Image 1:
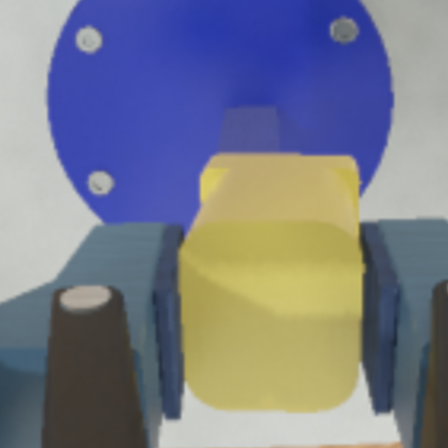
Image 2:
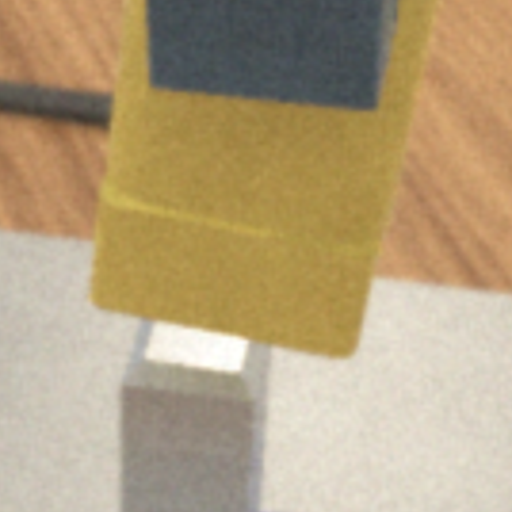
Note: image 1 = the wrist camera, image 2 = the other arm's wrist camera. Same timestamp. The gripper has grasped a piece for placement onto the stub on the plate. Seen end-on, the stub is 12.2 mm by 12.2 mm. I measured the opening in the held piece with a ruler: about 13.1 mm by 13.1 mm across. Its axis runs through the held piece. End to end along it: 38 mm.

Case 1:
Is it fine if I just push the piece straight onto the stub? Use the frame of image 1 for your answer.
Not yet. Swing the piece's tail end 3° right and 5° away from the camera, pivoting on its leading end. Move the piece 5.6 mm left and 4.3 mm away from the camera. Then guide it straight on.
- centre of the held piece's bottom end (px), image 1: [282, 225]
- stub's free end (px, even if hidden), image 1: [247, 223]
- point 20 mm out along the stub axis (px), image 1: [245, 271]
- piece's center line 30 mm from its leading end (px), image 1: [273, 294]
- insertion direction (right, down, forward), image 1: [-0.04, -0.41, 0.91]
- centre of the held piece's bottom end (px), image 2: [241, 265]
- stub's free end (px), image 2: [199, 336]
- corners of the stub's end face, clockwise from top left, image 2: [161, 303], [252, 315], [238, 371], [144, 358]
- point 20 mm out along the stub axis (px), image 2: [207, 146]
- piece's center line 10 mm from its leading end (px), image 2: [258, 162]
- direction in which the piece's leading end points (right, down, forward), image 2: [-0.12, 0.75, 0.66]
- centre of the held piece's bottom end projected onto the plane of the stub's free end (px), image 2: [234, 380]
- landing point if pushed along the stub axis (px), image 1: [280, 199]
